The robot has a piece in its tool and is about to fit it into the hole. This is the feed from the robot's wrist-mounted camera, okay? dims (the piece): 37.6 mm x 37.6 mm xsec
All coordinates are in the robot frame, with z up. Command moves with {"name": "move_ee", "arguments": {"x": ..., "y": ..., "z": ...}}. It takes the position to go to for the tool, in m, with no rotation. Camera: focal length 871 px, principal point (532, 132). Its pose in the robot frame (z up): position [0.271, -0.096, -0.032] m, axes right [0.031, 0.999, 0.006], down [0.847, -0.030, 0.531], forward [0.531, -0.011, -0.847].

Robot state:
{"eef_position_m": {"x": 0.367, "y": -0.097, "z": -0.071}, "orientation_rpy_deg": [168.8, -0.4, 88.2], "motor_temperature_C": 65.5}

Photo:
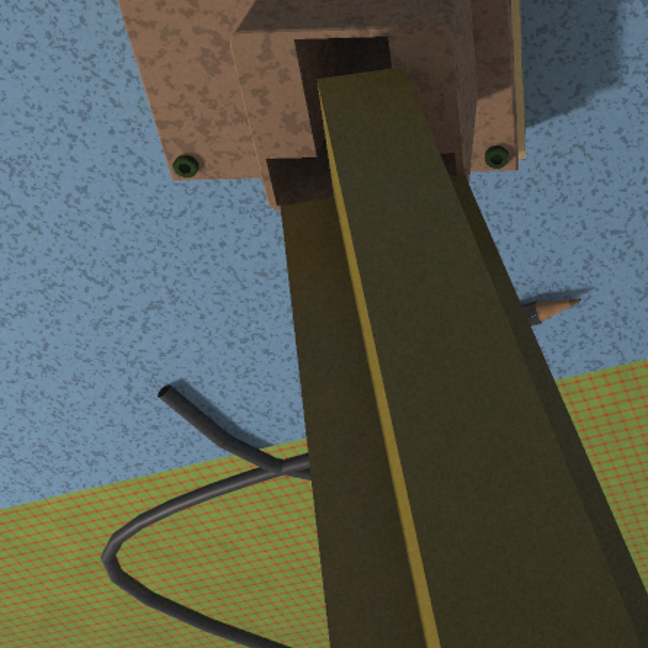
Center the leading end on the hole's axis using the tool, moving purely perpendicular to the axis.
{"name": "move_ee", "arguments": {"x": 0.363, "y": -0.101, "z": -0.071}}
